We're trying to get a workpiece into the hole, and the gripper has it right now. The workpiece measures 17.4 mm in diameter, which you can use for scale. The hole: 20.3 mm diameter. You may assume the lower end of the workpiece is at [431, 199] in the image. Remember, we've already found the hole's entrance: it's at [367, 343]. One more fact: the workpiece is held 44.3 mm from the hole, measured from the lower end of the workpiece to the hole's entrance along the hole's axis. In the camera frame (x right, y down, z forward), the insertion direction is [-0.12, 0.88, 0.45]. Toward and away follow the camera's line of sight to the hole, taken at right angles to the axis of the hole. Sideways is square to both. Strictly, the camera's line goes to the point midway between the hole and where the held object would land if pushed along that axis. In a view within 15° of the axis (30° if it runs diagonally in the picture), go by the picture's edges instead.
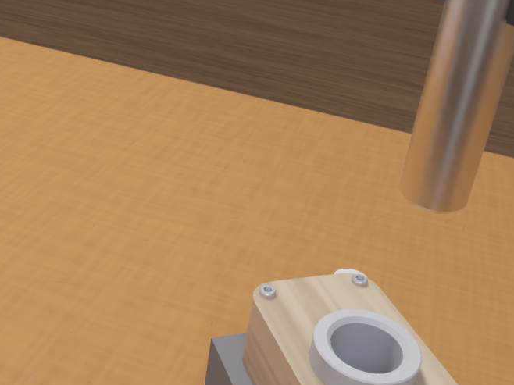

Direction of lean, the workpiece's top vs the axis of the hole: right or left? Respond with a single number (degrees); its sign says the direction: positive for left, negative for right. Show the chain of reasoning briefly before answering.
Leading end at [431, 199]
30 mm back along its center line: [461, 92]
If it were straight, that would be at [462, 91]
The difference has a component of 1.2 px left
At about 4.39 px/mm, that's 1.2 / 4.39 = 0.3 mm
Its top leans asin(0.3 / 30) = 1° that way, so its leading end points right
Answer: +1

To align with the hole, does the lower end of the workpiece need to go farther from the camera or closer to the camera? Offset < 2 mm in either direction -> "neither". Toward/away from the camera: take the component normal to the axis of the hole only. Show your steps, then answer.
Leading end at [431, 199], hole at [367, 343]
Gap along the axis ≈ 44.3 mm
Pushed straight in, it lands at [392, 333]
Its miss has a component of 17.7 px farther from the camera
Scale that way ≈ 2.24 px/mm
Offset = 17.7 / 2.24 = 7.9 mm
Answer: Closer

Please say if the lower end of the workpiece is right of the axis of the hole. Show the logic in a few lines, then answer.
Leading end at [431, 199], hole at [367, 343]
Gap along the axis ≈ 44.3 mm
Pushed straight in, it lands at [392, 333]
Its miss has a component of 20.9 px right
Scale that way ≈ 3.7 px/mm
Offset = 20.9 / 3.7 = 5.6 mm
Answer: Yes

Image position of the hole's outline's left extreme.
[332, 331]

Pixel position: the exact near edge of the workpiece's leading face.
[428, 212]

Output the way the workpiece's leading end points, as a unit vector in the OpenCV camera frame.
[-0.11, 0.88, 0.46]

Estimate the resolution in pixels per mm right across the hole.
3.7
